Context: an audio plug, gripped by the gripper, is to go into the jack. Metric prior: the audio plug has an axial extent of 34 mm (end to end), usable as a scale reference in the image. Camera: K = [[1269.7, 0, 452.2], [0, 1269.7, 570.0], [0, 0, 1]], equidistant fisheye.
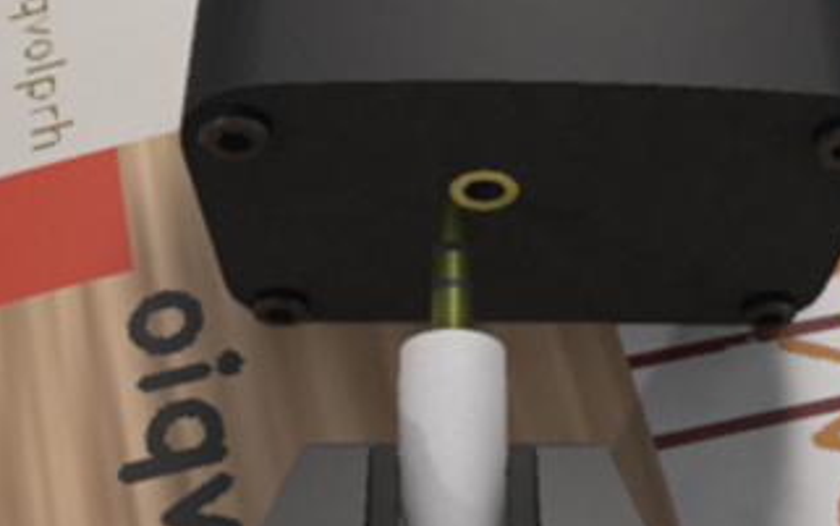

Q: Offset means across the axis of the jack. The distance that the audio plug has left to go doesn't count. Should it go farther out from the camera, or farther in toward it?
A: Farther out from the camera, 3.7 mm.
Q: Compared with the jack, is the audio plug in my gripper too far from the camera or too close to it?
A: It's too close to the camera.
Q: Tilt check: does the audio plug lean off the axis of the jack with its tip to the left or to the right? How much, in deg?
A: 0.0°
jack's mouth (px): (484, 190)
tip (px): (452, 210)
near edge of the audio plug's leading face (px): (452, 203)
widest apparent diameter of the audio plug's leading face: 28 px
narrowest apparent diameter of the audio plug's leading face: 15 px
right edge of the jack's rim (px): (505, 190)
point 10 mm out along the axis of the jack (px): (485, 284)
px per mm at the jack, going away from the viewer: 6.0
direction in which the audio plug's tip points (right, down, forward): [0.00, -0.96, 0.28]
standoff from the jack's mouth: 4.6 mm
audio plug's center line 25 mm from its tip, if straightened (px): (452, 478)
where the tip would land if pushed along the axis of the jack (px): (452, 167)
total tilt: 0.0°
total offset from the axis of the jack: 4.7 mm
